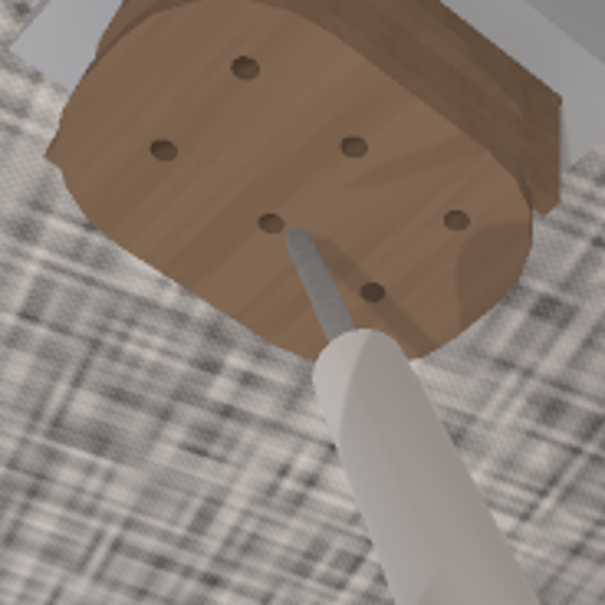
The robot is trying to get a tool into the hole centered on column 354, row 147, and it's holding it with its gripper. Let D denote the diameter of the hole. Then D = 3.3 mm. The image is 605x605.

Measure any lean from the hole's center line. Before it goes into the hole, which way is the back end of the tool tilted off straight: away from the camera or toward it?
The back end is tilted 24° toward the camera.
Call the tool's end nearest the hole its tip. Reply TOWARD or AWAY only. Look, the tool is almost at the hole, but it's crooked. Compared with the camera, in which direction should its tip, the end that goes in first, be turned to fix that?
TOWARD
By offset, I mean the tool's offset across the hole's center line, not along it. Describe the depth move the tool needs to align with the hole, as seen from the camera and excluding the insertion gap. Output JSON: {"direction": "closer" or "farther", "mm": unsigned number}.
{"direction": "closer", "mm": 9}
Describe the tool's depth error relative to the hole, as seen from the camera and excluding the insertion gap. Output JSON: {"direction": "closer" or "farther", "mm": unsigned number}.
{"direction": "farther", "mm": 9}
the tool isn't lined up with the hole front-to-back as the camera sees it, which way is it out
back, away from the camera
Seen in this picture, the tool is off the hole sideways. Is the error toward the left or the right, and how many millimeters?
Toward the left, 5 mm
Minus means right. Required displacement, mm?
-5 mm
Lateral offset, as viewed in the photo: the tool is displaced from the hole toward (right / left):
Left
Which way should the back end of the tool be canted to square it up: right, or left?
It should be canted left.
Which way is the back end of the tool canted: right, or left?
It's canted right.
